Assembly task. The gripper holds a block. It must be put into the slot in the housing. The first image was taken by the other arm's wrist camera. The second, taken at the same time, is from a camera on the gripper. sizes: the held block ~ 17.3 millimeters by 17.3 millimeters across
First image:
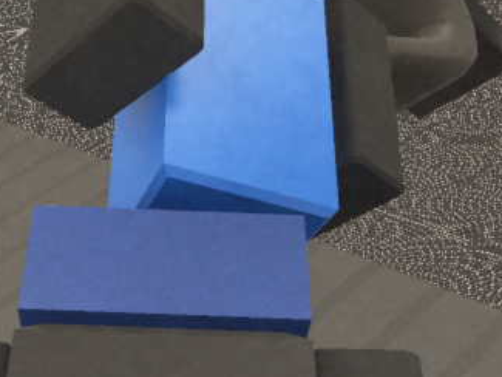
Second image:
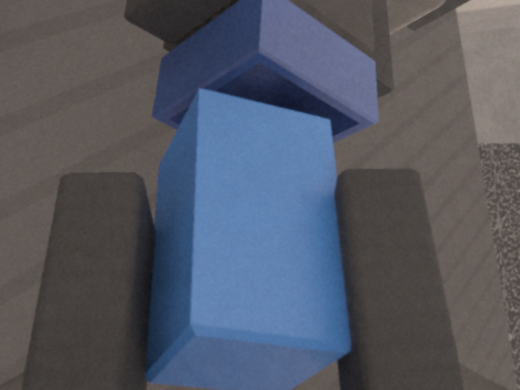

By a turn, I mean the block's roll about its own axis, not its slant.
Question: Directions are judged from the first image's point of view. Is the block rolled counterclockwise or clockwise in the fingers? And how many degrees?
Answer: Counterclockwise, 22 degrees
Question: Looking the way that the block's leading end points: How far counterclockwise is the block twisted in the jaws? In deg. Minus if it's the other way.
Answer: -22
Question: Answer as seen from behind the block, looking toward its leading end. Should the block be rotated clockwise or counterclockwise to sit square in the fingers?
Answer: Counterclockwise
